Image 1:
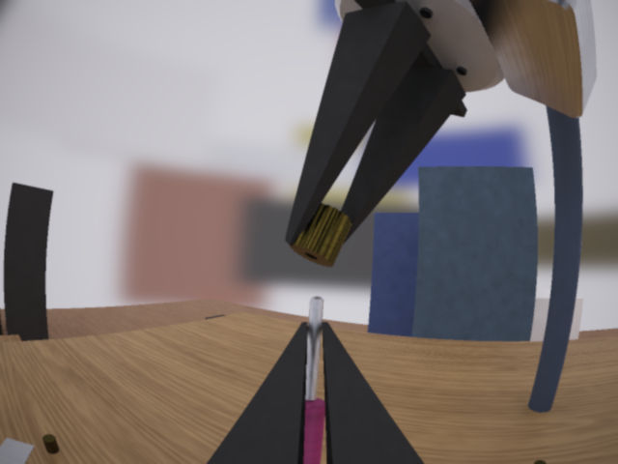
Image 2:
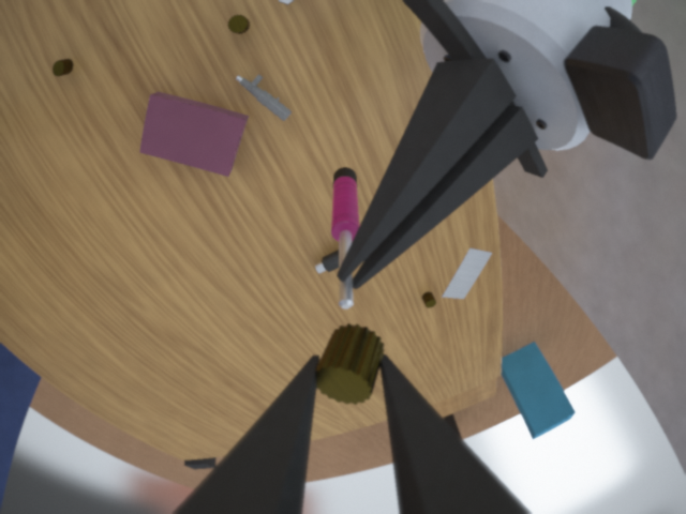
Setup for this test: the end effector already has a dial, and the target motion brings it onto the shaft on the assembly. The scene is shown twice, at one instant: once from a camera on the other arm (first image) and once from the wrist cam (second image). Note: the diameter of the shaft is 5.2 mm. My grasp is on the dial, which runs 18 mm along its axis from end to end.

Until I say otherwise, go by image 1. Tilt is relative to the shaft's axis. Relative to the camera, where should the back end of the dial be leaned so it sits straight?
Toward the camera
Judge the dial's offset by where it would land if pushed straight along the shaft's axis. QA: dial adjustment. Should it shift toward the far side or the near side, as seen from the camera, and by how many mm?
Far side, 2 mm
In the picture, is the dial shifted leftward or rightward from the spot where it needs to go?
It's shifted leftward.
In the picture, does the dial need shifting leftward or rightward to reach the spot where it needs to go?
It needs shifting rightward.
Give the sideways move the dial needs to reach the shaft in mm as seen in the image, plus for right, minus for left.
+3 mm
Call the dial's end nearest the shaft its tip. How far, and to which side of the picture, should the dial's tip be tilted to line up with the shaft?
21° to the right
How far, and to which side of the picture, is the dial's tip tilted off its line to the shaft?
21° to the left
